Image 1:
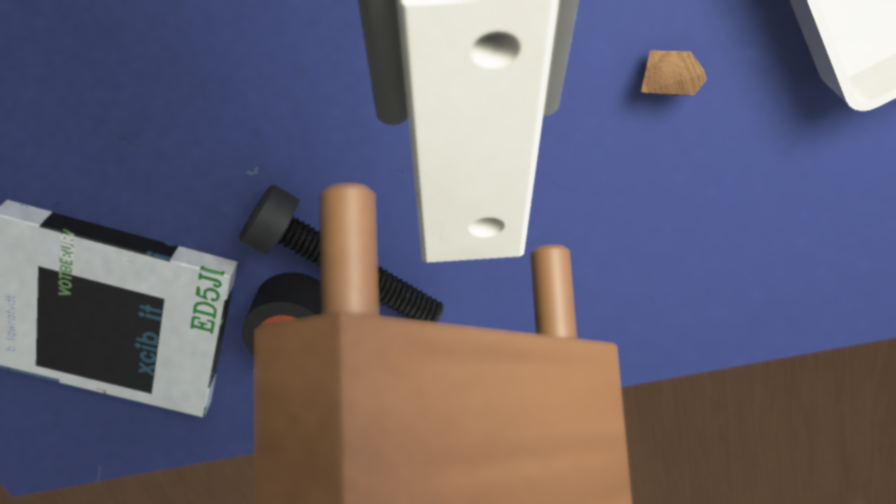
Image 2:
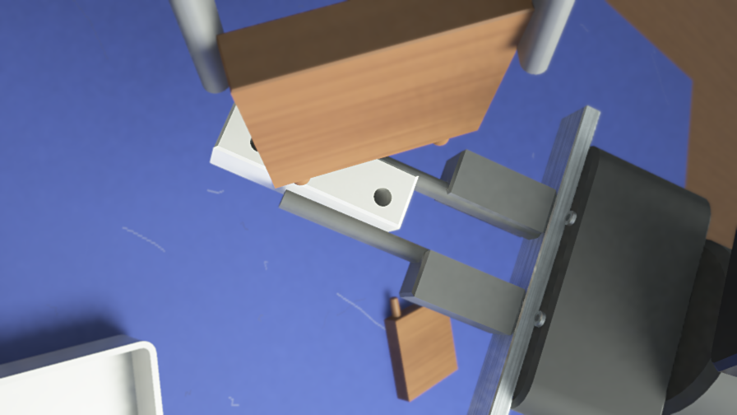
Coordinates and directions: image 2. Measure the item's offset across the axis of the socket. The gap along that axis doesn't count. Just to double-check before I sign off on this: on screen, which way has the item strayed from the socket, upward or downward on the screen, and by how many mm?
Upward, 1.3 mm
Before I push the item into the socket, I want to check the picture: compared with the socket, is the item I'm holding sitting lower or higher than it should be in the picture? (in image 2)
higher
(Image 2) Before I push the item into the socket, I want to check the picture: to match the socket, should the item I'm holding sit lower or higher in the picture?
lower
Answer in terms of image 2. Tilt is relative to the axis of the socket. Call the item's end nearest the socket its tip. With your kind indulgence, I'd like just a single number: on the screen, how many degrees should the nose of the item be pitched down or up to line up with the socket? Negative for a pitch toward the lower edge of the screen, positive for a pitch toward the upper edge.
+7°
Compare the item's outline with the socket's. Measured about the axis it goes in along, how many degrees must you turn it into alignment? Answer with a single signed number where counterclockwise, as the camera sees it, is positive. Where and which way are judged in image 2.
-37 degrees
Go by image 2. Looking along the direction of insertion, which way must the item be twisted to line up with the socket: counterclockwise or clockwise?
clockwise
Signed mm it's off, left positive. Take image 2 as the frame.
-9.5 mm
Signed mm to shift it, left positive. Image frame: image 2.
9.5 mm
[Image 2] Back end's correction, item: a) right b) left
a
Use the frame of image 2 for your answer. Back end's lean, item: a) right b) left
b
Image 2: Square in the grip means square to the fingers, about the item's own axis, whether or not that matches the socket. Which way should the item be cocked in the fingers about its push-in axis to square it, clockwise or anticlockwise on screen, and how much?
clockwise, 13°
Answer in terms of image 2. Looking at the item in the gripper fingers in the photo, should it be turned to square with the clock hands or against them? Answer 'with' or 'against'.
with
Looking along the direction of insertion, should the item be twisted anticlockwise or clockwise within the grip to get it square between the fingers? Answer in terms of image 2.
clockwise
